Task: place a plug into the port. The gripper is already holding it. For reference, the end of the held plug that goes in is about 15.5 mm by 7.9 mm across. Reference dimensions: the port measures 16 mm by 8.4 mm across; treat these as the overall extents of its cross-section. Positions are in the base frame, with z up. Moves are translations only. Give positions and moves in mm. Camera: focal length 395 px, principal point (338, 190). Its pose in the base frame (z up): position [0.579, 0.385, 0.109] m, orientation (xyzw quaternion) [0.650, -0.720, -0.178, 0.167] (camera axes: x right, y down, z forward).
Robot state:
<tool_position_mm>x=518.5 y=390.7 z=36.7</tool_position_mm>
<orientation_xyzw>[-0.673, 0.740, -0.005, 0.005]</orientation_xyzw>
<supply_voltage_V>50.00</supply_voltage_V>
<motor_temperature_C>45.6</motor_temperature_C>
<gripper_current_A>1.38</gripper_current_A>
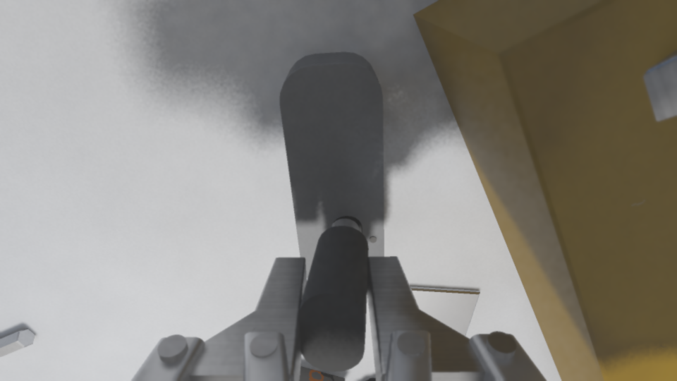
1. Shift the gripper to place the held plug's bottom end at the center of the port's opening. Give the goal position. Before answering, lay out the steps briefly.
Now at x=518.5 y=390.7 z=36.7
Move by x=-0.6 y=-0.7 z=-2.3
x: 518.5 - 0.6 = 517.9
y: 390.7 - 0.7 = 390.0
z: 36.7 - 2.3 = 34.4
=> x=517.9 y=390.0 z=34.4
